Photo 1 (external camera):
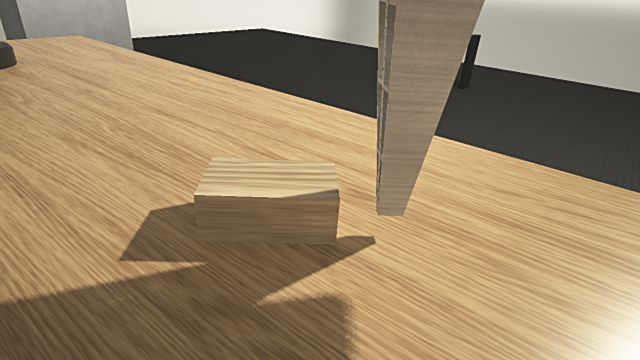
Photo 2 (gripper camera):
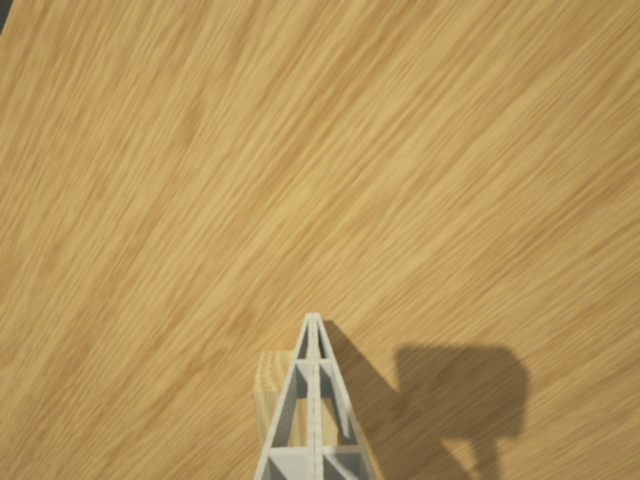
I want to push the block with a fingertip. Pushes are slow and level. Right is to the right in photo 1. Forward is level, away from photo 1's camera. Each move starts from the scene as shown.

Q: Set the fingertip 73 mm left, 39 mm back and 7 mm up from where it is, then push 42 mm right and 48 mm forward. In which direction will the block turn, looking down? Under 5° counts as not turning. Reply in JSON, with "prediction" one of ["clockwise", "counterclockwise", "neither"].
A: {"prediction": "counterclockwise"}

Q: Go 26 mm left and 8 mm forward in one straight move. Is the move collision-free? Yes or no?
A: No

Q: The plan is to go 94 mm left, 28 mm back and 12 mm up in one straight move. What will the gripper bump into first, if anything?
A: The block

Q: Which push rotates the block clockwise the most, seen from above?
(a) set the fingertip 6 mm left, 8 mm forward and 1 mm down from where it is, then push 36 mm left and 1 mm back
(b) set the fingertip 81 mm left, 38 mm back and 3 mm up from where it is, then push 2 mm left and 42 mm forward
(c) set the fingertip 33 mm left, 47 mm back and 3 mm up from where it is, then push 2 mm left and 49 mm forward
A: (b)

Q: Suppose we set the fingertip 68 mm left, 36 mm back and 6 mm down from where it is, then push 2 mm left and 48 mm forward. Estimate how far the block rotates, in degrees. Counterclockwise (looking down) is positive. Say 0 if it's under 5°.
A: -32

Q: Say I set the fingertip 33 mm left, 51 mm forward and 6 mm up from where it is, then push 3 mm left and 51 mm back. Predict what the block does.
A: It slides, and turns clockwise by about 35° (seen from above).

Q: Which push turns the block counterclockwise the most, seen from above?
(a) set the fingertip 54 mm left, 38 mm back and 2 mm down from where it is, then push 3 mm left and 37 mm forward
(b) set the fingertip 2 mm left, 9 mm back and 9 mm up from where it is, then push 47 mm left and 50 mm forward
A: (b)

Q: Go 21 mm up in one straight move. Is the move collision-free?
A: Yes

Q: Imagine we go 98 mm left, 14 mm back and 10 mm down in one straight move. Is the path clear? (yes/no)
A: no
